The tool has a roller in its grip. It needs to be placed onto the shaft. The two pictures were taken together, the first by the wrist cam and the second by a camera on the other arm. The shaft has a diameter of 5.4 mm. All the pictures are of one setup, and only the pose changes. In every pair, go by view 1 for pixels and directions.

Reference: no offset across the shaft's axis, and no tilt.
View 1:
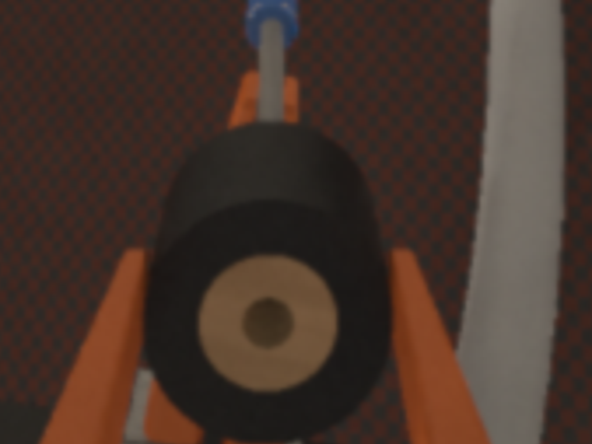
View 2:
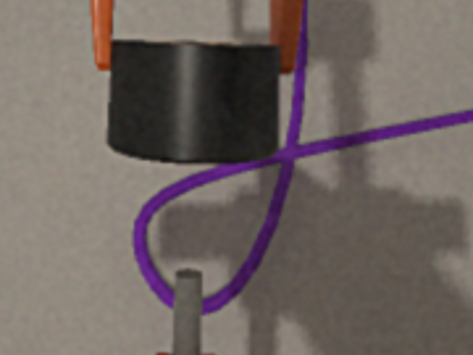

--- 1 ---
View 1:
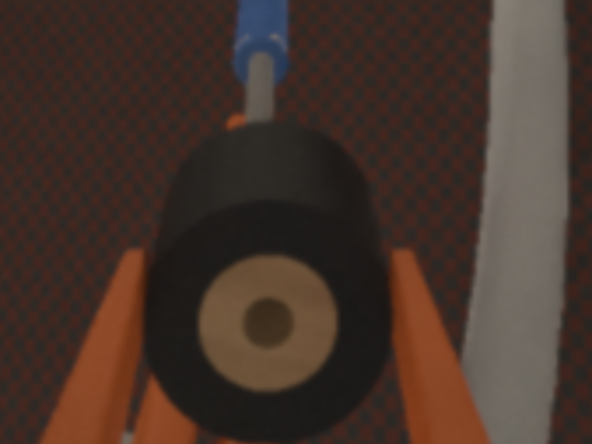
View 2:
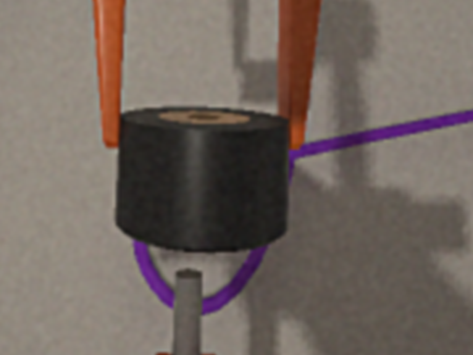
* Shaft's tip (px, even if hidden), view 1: (255,196)

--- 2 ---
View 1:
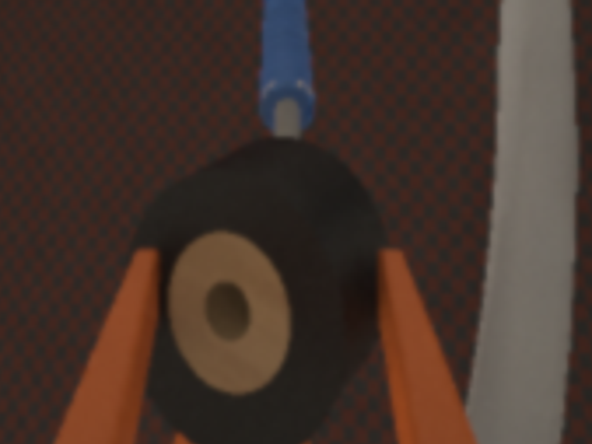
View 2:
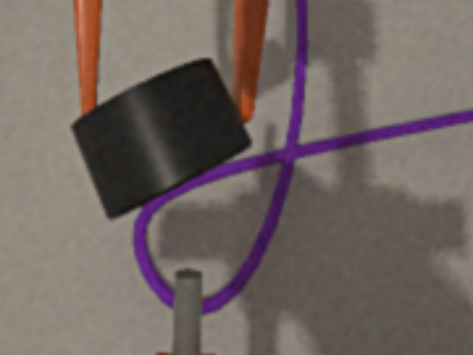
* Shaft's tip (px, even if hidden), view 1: (290,252)

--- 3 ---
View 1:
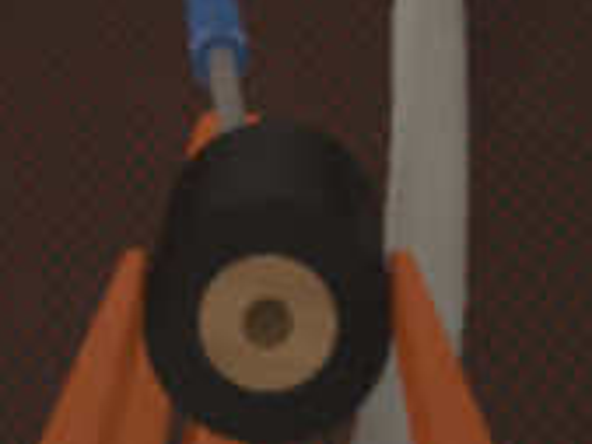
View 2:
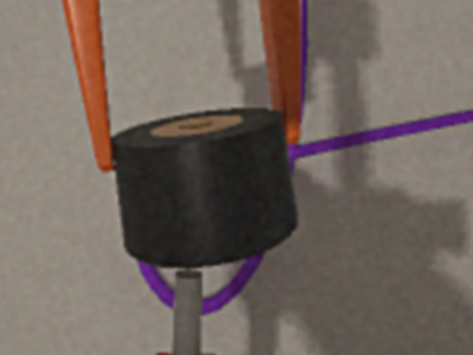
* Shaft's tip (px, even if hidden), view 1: (242,191)

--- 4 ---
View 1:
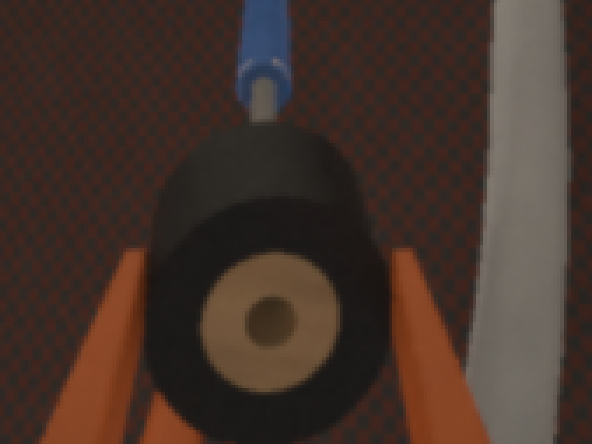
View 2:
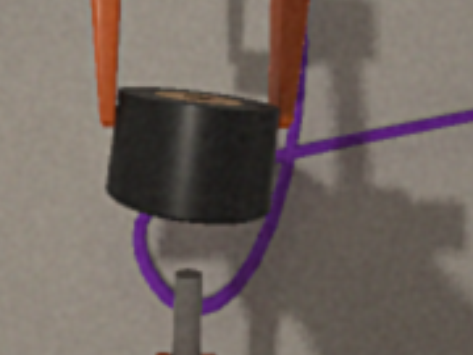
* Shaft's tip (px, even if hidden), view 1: (259,219)
